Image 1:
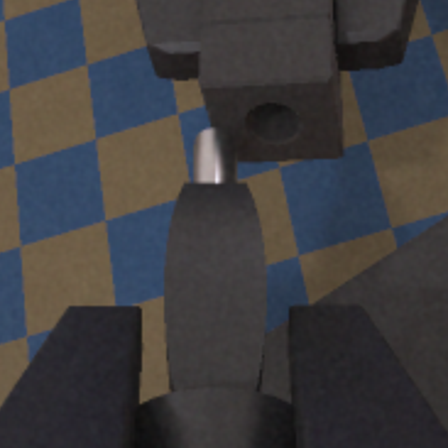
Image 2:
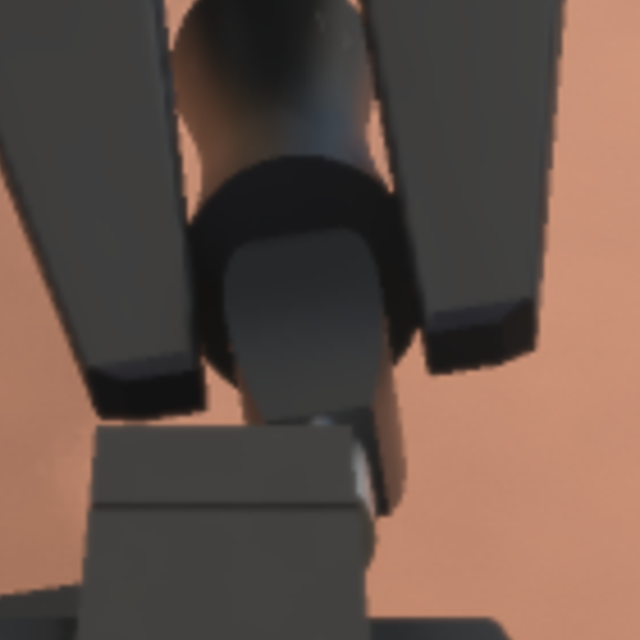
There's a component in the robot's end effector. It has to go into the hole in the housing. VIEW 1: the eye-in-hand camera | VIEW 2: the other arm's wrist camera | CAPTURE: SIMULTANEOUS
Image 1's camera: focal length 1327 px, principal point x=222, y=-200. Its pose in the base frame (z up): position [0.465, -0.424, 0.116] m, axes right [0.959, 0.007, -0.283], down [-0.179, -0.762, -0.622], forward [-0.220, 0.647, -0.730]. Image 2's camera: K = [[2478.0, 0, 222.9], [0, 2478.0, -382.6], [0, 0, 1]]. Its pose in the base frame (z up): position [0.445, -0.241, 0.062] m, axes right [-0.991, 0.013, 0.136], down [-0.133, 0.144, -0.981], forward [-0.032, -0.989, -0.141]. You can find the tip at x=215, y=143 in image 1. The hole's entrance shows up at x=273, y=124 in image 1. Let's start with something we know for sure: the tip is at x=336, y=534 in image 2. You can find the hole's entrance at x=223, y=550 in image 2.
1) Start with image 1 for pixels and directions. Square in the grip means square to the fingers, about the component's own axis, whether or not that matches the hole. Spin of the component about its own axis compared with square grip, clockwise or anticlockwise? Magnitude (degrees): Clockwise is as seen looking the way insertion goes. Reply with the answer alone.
0°
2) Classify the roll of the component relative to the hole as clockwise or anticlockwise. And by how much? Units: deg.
9° clockwise
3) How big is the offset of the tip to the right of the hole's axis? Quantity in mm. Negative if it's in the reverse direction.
-6
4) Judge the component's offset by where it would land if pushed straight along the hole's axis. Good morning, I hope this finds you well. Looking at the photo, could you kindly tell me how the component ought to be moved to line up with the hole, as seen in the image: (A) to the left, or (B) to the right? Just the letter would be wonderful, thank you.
B
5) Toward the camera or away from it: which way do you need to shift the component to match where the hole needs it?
Toward
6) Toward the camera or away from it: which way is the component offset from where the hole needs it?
Away
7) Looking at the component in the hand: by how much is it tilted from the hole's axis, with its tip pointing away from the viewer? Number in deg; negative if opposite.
-1
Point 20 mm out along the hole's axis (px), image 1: x=272, y=317
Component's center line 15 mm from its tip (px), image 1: x=215, y=286
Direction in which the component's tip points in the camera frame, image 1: [0.00, -0.71, 0.70]
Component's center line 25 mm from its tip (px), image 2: x=305, y=302
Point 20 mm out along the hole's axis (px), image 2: x=223, y=350
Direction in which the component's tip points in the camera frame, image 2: [0.03, 0.22, -0.98]
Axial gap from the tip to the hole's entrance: 2 mm
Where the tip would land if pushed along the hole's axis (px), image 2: x=338, y=553
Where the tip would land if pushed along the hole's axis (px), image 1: x=215, y=128
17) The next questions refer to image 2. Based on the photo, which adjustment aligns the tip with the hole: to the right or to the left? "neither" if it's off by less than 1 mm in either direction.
Left
